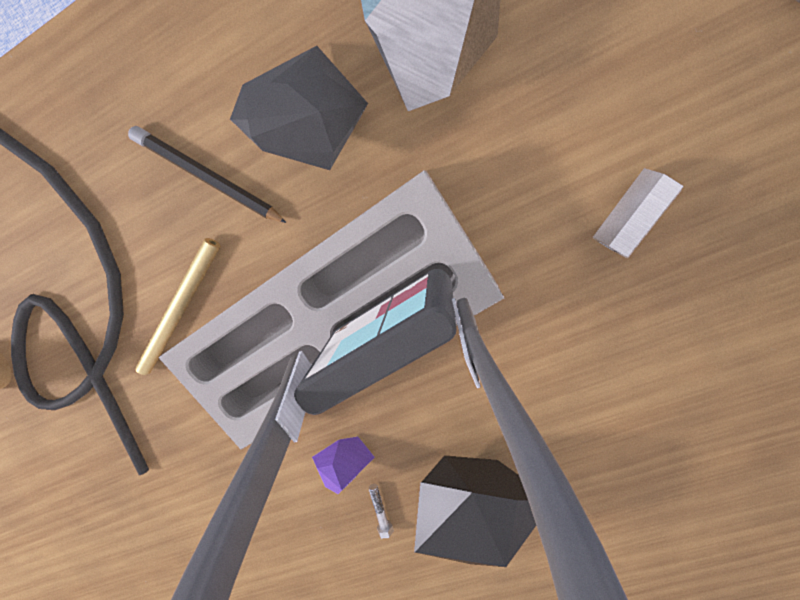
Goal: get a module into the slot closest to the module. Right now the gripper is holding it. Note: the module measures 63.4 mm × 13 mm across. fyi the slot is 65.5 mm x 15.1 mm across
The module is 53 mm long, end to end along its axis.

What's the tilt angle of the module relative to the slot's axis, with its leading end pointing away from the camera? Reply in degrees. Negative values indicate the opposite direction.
0

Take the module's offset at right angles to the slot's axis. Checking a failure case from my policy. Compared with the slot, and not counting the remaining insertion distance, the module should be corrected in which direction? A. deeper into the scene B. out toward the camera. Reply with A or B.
B

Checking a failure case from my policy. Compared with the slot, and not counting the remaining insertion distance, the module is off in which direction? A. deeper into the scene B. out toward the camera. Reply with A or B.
A

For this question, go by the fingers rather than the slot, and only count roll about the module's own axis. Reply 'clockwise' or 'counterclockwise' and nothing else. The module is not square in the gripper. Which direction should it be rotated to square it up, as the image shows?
clockwise

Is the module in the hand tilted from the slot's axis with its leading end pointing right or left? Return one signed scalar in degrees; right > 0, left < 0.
0

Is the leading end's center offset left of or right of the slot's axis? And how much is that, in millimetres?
Left, 0.4 mm
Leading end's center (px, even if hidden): (389, 311)
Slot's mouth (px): (391, 309)
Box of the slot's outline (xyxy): [326, 257, 461, 355]
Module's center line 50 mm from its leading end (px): (371, 362)
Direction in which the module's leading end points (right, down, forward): [0.10, -0.31, 0.94]
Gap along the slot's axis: 1.9 mm
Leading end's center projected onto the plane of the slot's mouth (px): (390, 310)
